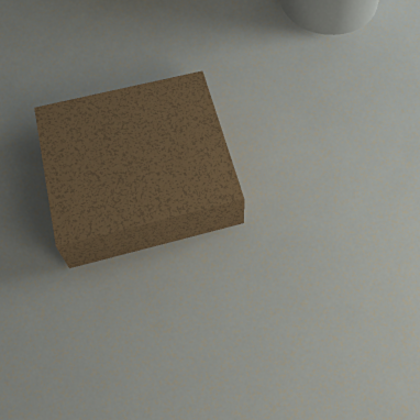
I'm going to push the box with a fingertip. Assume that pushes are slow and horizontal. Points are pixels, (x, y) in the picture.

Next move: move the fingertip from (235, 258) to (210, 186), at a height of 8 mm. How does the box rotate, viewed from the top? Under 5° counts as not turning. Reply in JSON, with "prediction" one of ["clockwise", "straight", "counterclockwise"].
{"prediction": "counterclockwise"}
